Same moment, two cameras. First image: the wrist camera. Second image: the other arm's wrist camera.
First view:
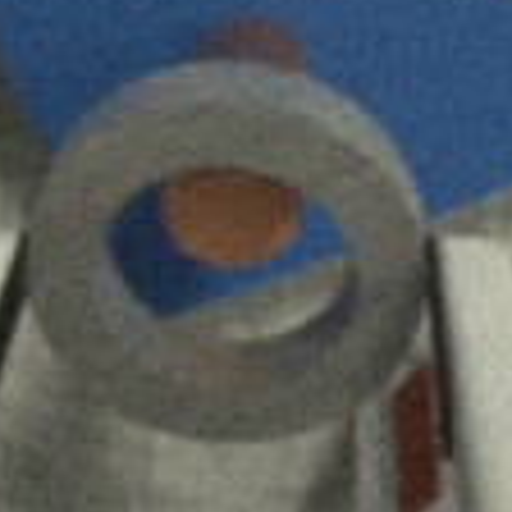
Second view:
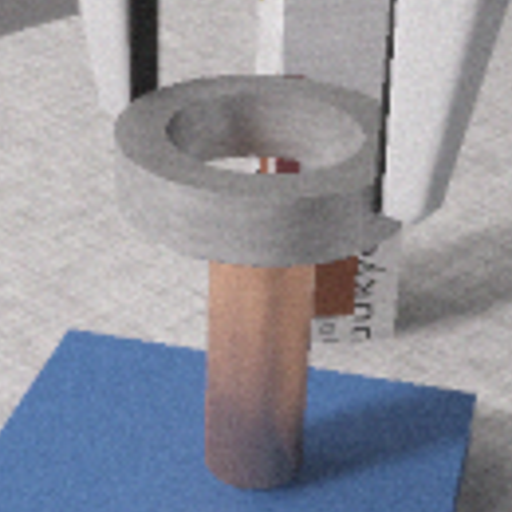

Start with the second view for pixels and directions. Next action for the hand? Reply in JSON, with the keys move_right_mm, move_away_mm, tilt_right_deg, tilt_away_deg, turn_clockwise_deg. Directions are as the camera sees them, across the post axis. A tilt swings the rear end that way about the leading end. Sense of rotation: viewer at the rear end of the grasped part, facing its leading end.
{"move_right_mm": 0.3, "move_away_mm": -0.2, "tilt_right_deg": 0, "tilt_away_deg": 0, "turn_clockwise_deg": 0}
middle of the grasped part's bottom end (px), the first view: (230, 235)
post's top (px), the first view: (229, 216)
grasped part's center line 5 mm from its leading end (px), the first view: (227, 262)
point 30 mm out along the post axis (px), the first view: (206, 394)
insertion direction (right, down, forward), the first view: [0.00, -0.33, 0.94]
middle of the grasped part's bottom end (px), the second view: (262, 197)
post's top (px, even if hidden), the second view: (263, 225)
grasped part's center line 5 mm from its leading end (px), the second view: (263, 160)
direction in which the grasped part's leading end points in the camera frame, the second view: [-0.04, 0.84, 0.54]
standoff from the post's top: 4 mm
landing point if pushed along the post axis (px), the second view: (260, 224)
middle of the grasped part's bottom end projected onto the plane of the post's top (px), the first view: (233, 216)
